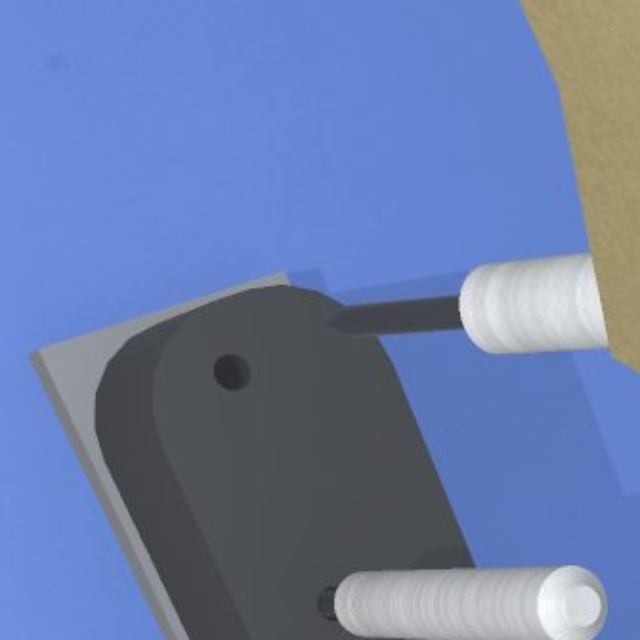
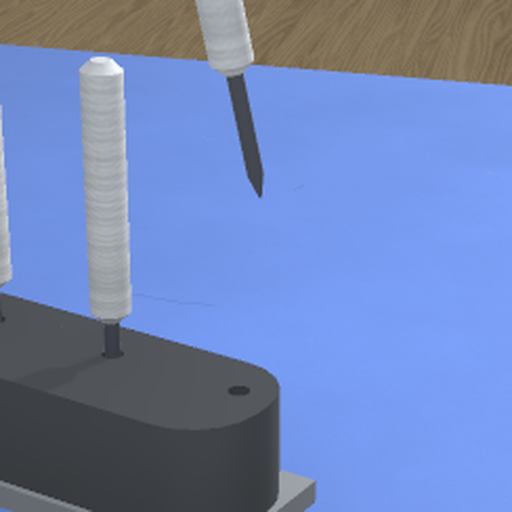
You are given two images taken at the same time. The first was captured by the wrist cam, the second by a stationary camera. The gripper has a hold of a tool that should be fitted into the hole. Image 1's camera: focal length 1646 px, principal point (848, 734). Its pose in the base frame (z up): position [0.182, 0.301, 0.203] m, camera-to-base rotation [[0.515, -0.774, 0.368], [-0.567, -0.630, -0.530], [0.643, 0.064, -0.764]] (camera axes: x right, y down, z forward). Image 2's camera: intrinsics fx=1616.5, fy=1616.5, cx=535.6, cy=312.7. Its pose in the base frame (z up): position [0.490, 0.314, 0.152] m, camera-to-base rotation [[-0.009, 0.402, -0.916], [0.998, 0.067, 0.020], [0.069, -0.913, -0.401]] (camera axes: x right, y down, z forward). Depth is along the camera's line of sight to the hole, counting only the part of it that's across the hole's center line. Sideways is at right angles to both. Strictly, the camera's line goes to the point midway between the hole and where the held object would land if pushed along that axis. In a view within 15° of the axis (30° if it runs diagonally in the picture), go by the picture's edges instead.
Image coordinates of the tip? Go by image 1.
(324, 323)
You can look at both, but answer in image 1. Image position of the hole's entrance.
(232, 372)
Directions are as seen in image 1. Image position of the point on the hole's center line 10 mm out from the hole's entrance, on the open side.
(267, 362)
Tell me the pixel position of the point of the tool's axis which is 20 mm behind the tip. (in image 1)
(466, 311)
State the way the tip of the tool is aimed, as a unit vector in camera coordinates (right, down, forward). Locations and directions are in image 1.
[-0.77, -0.11, 0.62]
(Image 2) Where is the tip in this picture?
(260, 197)
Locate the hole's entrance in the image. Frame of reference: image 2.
(238, 390)
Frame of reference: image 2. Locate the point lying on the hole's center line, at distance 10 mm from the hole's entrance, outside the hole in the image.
(238, 337)
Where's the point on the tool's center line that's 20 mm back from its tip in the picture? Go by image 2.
(236, 83)
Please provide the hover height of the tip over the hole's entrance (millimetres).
34.5
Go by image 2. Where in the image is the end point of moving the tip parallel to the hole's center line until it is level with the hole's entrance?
(260, 385)
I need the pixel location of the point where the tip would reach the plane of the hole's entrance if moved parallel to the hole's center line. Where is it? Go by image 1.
(193, 365)
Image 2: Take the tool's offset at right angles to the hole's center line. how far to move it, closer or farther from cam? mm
closer, 1.9 mm
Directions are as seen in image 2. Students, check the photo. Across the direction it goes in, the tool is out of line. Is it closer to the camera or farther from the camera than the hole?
Farther
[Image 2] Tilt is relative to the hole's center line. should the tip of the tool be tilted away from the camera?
no
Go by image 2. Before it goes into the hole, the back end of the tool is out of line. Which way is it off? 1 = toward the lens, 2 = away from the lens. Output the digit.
1
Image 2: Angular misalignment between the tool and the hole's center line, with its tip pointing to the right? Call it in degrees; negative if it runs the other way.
11
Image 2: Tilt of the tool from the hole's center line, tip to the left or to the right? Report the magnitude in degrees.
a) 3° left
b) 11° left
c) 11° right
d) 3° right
c
